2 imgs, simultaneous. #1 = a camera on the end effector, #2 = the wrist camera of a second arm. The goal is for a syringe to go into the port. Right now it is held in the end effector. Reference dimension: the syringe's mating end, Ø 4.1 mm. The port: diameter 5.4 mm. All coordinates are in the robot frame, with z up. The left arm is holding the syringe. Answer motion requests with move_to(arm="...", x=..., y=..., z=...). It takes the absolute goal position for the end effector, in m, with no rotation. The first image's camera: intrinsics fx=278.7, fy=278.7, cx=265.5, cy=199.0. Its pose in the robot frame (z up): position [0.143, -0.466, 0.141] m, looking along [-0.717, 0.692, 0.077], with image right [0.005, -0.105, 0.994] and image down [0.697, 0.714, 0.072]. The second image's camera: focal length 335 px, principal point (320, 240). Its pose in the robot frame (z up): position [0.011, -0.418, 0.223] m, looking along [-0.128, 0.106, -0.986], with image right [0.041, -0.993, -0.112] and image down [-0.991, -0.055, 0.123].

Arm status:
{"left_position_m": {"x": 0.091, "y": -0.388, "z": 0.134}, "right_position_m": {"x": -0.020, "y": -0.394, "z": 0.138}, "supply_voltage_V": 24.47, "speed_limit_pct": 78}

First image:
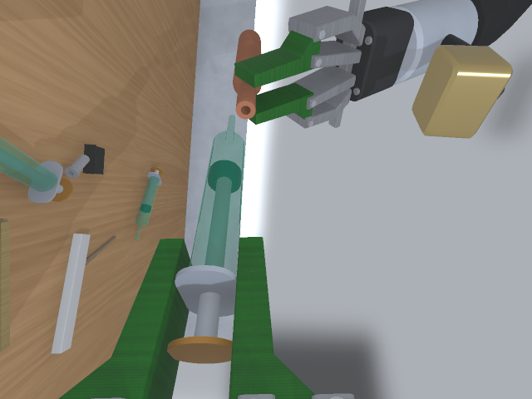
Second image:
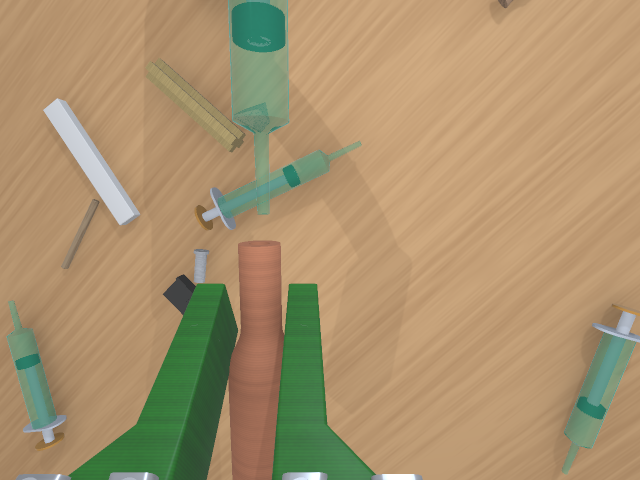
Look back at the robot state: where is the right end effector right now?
{"x": -0.020, "y": -0.394, "z": 0.138}
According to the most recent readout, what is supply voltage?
24.47 V
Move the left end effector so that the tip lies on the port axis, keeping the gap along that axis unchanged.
move_to(arm="left", x=0.091, y=-0.389, z=0.141)
